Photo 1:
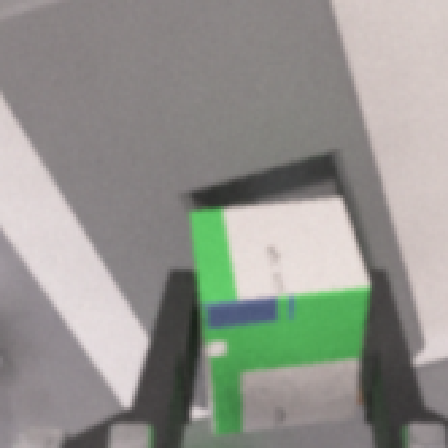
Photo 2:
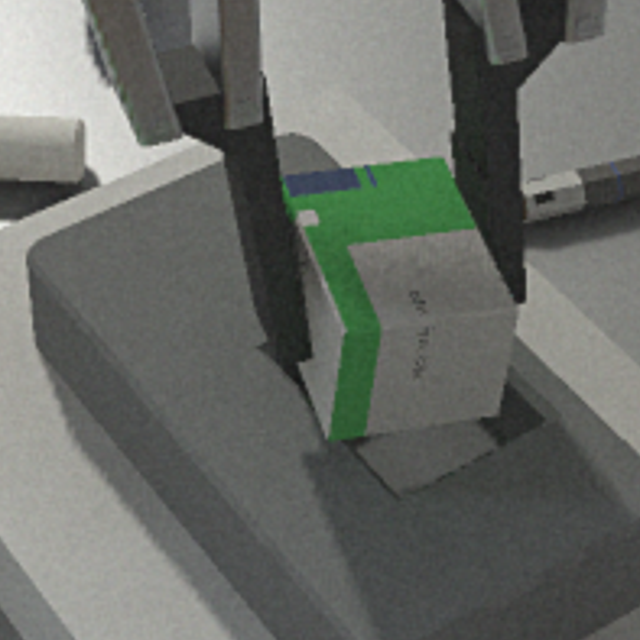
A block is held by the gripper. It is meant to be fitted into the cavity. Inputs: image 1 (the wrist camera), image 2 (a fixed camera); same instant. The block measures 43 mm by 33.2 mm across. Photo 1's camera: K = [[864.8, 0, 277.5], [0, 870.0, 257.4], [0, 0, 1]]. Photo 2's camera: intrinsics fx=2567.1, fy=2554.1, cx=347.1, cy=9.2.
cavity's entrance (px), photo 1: [287, 248]
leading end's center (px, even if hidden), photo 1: [266, 273]
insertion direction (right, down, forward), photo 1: [-0.06, -0.67, 0.74]
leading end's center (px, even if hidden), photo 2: [378, 348]
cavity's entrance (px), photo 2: [406, 380]
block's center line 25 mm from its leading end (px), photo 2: [393, 253]
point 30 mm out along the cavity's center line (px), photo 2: [410, 268]
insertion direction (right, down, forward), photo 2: [0.00, 0.79, 0.61]
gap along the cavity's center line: 9.7 mm
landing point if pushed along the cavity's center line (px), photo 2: [377, 384]
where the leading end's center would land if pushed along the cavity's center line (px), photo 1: [264, 246]
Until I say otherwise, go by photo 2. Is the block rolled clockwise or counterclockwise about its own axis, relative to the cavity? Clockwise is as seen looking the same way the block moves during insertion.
clockwise
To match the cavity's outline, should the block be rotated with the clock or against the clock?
against
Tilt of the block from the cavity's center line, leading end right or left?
left
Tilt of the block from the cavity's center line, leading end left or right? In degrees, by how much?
left, 6°
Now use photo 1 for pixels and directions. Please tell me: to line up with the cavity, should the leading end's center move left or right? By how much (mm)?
right, 5.6 mm
